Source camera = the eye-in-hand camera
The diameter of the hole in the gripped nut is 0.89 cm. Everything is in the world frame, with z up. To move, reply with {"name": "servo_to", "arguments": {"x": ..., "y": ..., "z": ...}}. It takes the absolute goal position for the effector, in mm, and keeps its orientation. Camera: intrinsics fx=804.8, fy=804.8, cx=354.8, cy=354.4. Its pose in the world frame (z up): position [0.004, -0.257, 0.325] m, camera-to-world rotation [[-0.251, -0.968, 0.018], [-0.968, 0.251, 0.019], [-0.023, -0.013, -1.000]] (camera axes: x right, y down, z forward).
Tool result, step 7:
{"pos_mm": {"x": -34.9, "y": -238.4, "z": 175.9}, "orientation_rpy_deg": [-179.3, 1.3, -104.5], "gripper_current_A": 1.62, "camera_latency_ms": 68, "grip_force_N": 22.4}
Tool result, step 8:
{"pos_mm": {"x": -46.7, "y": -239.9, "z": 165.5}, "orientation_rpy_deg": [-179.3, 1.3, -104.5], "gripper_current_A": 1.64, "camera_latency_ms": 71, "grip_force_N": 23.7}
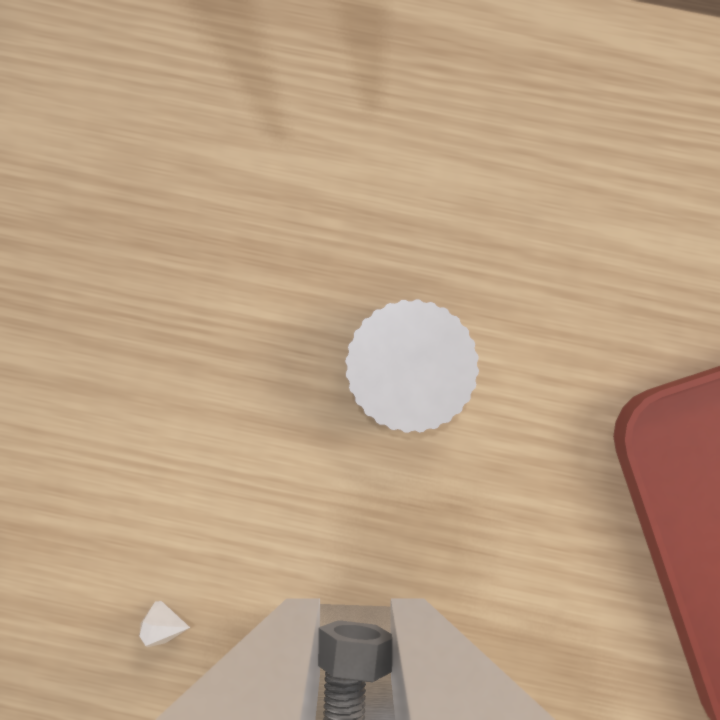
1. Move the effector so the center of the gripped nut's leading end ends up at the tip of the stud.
{"name": "servo_to", "arguments": {"x": -47.0, "y": -238.3, "z": 165.4}}
